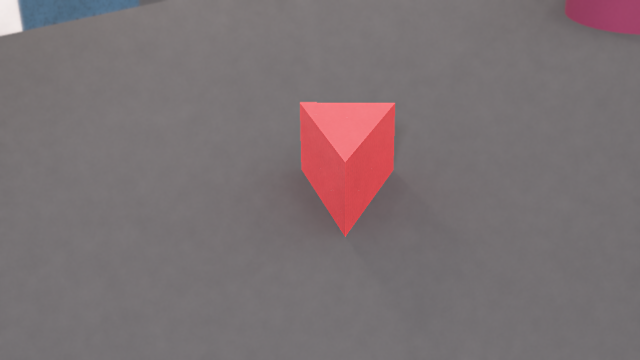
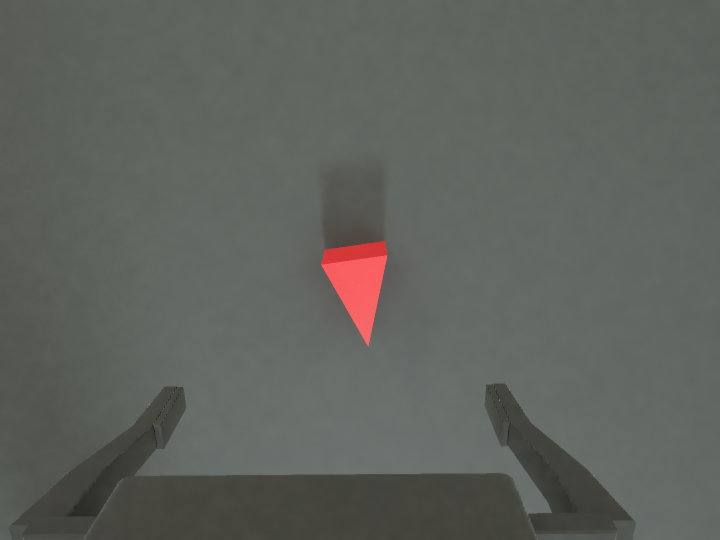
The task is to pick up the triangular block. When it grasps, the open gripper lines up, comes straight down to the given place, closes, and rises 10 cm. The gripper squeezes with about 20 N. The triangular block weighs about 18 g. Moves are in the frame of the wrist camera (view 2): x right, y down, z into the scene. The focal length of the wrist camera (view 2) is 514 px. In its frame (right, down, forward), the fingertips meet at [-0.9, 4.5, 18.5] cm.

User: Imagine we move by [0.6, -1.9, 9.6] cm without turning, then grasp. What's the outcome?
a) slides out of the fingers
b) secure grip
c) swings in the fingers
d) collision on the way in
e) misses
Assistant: b

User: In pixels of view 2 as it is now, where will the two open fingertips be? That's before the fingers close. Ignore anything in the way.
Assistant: [256, 318] and [453, 316]

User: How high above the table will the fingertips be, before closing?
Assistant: 0.7 cm
